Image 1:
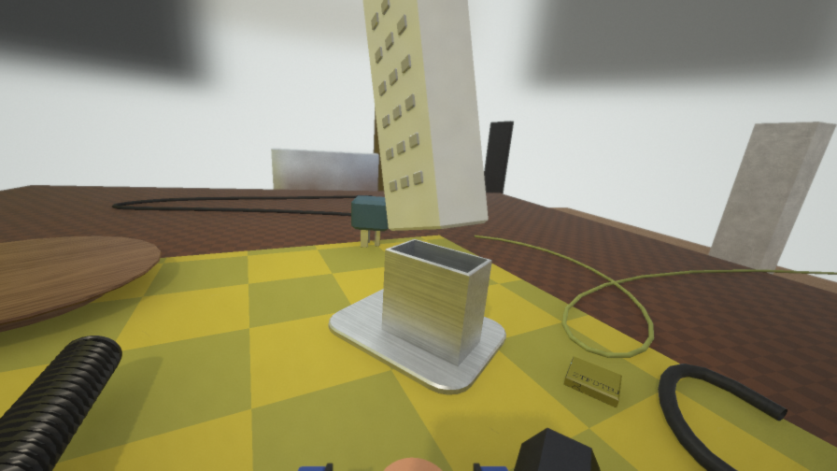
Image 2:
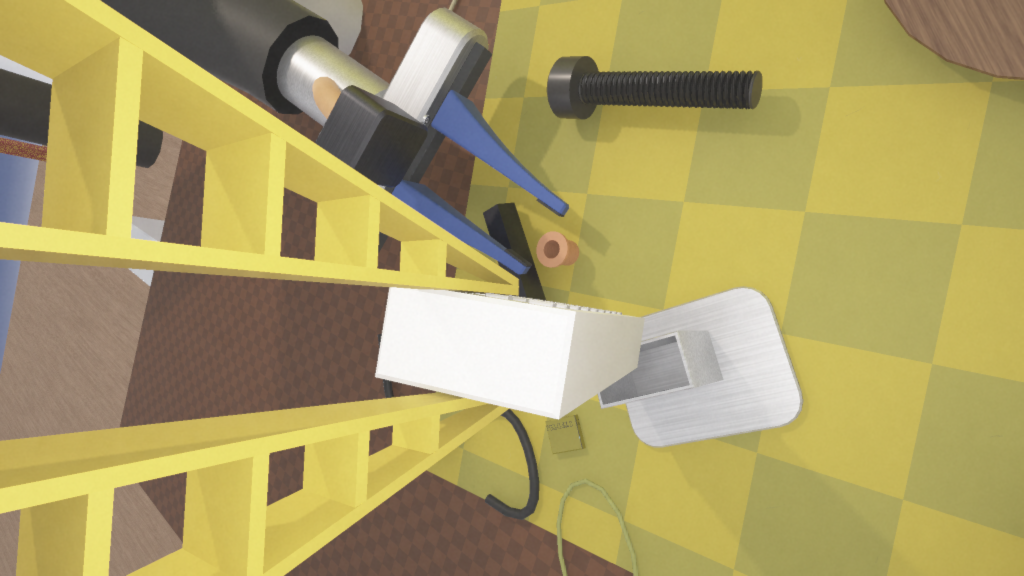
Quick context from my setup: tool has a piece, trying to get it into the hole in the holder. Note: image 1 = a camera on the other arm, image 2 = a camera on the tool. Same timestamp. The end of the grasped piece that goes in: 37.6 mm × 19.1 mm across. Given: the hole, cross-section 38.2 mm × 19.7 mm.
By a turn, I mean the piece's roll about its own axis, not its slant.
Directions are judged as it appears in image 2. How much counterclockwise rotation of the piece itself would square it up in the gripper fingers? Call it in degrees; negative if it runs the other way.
7
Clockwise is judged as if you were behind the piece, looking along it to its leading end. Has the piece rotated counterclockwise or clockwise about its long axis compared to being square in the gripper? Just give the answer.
clockwise
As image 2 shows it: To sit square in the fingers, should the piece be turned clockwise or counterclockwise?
counterclockwise
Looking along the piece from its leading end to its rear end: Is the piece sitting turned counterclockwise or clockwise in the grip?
counterclockwise
